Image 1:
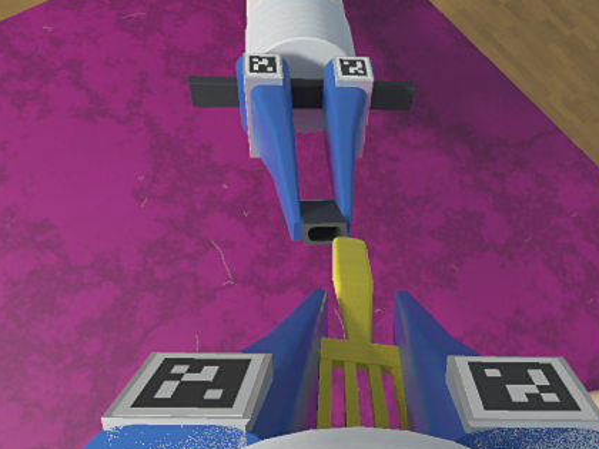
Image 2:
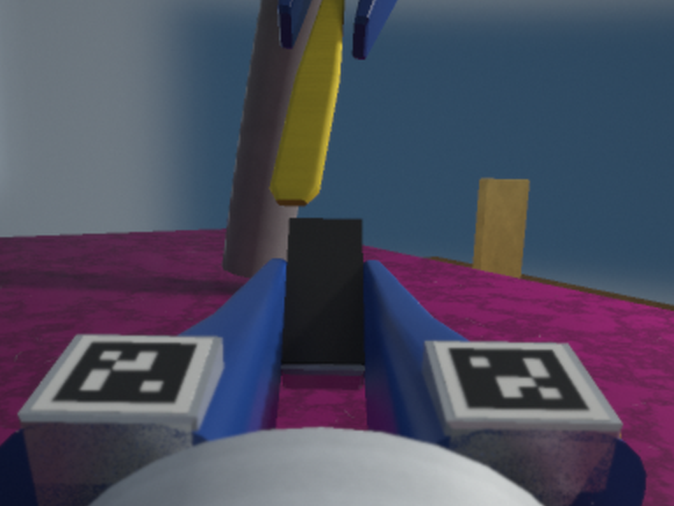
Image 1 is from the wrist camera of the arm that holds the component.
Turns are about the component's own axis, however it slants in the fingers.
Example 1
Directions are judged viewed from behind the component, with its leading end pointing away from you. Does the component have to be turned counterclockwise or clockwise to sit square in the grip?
Counterclockwise
